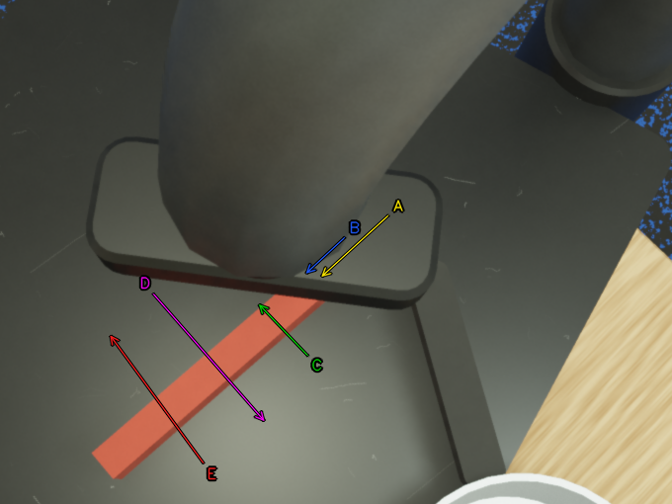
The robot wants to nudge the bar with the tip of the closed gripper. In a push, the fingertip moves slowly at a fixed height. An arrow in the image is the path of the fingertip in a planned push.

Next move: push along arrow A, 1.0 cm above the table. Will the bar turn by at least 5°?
No.
